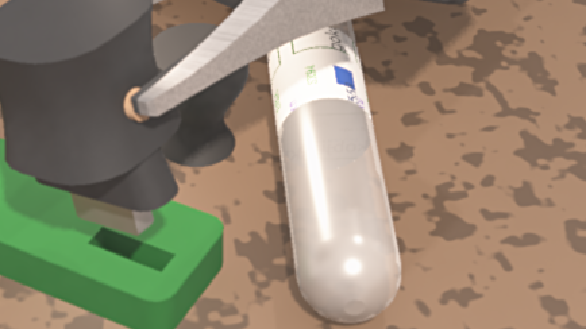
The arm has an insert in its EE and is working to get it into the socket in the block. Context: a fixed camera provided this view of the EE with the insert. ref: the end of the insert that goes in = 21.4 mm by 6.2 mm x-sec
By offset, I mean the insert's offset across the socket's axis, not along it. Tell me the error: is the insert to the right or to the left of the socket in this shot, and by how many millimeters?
To the left, 3.8 millimeters
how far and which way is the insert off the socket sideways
3.8 mm left
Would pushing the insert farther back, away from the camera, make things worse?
No
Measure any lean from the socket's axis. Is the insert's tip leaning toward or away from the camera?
It's leaning toward the camera.
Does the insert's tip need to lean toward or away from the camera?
It needs to lean away from the camera.
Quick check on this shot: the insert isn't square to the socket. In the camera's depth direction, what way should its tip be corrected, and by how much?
Away from the camera, 9.2°
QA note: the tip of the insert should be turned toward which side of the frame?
Left
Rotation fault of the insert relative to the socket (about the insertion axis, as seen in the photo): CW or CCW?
CW
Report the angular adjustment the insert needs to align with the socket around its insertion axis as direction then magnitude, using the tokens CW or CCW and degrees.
CCW 8.7
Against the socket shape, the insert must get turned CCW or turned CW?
CCW
